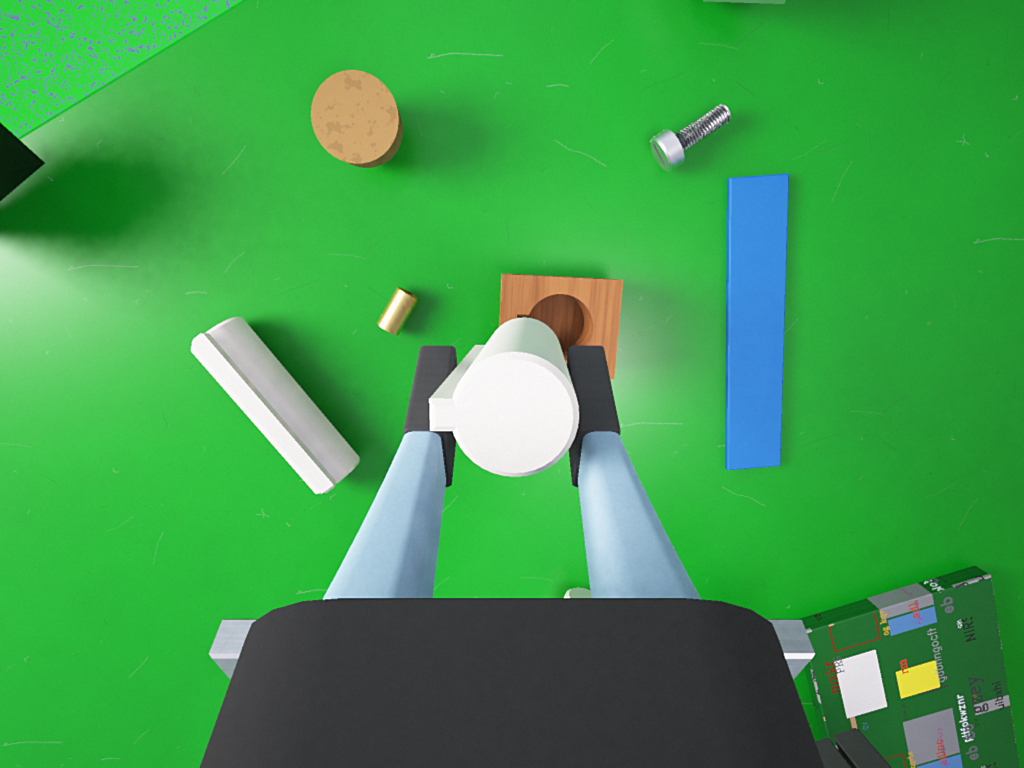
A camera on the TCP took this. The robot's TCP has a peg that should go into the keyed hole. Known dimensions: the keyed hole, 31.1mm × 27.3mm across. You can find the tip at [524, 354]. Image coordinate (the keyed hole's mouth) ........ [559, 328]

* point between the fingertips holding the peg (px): [511, 375]
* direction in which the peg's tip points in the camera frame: [0.04, -0.20, 0.98]
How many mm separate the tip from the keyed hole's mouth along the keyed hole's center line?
Can't tell exactly from nearly end-on: about 32 to 55 mm. A side view would settle it.
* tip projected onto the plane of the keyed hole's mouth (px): [518, 337]
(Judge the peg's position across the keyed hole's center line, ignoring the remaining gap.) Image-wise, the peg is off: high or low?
Low
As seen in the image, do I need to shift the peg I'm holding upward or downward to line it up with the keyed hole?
upward
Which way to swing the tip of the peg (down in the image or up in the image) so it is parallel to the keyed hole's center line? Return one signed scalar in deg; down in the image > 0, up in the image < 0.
-1
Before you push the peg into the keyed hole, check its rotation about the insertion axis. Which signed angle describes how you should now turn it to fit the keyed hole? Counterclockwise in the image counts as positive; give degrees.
-3°
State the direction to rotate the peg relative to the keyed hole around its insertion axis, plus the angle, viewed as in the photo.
clockwise, 3°
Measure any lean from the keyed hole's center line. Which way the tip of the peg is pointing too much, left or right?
It points too much to the right.
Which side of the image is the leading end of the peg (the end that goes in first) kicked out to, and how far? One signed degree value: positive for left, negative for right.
-4°
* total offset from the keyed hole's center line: 17.0 mm
